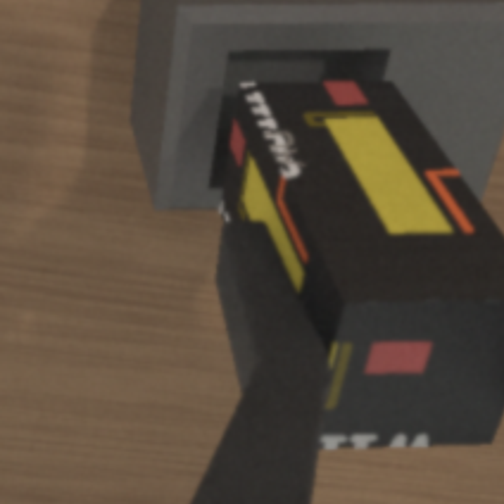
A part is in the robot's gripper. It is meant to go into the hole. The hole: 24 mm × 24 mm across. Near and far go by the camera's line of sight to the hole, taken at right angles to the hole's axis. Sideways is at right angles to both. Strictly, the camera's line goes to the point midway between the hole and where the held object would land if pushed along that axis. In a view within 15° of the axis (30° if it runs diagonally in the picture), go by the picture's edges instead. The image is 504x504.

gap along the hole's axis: 8 mm
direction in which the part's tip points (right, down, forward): [-0.04, -0.60, 0.80]
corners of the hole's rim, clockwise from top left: [228, 50], [391, 49], [357, 187], [207, 189]
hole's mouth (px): [295, 122]
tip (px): [302, 148]

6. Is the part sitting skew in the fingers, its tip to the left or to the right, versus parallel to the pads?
left

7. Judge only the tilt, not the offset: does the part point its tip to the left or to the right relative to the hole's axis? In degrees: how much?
0°
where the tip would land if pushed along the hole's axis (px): [289, 122]

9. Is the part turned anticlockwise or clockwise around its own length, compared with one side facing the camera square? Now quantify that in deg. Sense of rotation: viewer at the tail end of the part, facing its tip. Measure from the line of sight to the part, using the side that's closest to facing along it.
32° clockwise
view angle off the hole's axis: 34°
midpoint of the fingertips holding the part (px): [348, 253]
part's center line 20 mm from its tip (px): [343, 226]
